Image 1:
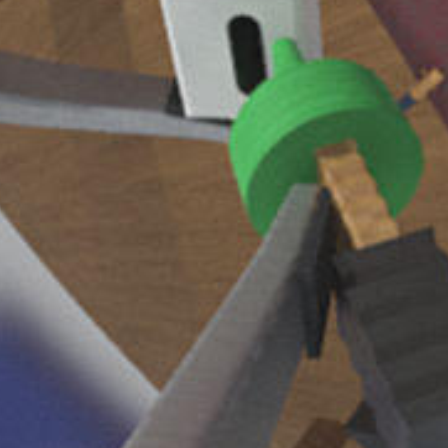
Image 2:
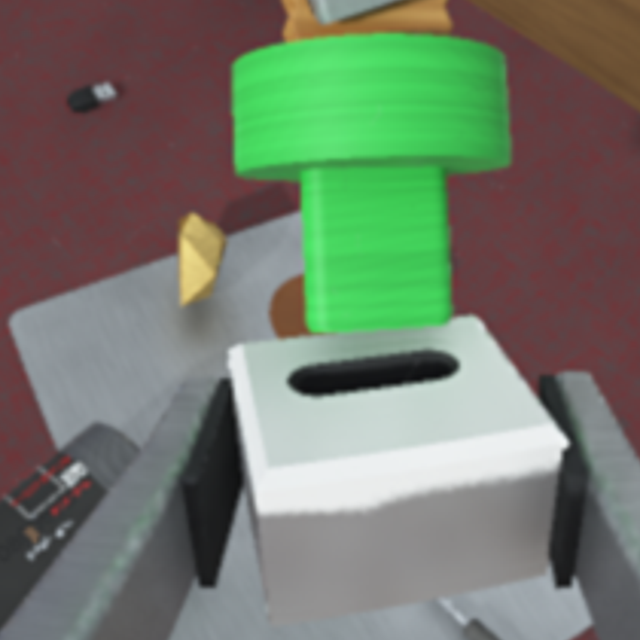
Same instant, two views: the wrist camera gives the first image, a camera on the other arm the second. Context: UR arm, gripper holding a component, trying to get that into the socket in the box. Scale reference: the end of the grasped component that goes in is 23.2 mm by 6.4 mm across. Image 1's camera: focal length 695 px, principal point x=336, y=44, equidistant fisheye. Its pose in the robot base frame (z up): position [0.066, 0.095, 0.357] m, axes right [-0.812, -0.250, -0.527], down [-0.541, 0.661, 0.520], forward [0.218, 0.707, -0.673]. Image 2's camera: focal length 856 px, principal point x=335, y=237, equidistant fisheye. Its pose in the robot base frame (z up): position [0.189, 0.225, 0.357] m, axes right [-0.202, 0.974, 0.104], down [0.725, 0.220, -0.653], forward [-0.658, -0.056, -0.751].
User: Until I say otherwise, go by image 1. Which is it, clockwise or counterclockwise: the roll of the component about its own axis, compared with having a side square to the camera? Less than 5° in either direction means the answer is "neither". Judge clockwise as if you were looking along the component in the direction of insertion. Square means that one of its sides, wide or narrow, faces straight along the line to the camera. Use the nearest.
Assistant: clockwise
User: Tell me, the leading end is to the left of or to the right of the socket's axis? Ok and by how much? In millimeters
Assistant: 10.3 mm right
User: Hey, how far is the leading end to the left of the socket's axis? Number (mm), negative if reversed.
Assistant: -10.3
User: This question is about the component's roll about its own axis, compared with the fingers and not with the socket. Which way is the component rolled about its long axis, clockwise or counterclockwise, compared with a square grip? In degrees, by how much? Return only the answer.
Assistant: 0.8° clockwise
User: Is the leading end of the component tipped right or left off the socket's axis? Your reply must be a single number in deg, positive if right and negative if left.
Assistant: -23.1
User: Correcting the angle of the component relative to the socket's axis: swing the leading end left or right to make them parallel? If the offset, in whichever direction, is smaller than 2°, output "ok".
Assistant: right
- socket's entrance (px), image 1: x=248, y=57
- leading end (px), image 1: x=286, y=72
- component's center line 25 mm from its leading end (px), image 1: x=315, y=137
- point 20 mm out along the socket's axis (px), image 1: x=232, y=106
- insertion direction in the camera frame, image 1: [0.09, -0.55, 0.83]
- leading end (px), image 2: x=380, y=327
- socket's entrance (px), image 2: x=374, y=372
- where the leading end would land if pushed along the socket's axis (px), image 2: x=380, y=338
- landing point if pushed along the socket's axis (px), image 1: x=287, y=68
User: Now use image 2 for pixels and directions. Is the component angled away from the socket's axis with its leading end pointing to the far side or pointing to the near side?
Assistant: near side
